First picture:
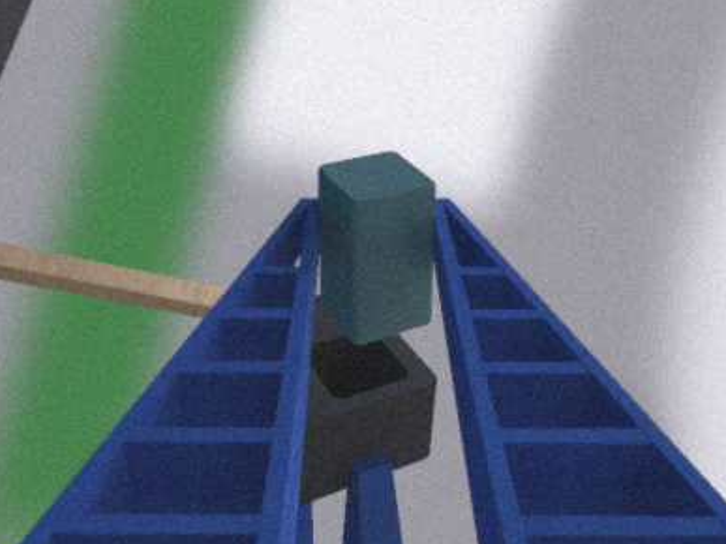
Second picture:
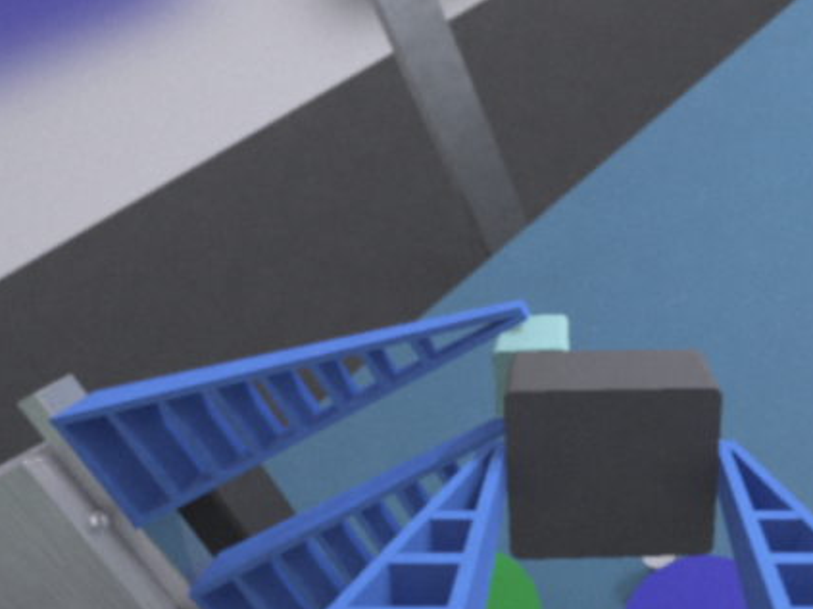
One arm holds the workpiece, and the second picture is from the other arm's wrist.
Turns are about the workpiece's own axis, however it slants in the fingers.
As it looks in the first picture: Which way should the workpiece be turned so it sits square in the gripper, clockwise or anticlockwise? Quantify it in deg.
Clockwise, 26 degrees
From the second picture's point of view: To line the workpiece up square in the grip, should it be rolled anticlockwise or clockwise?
Anticlockwise
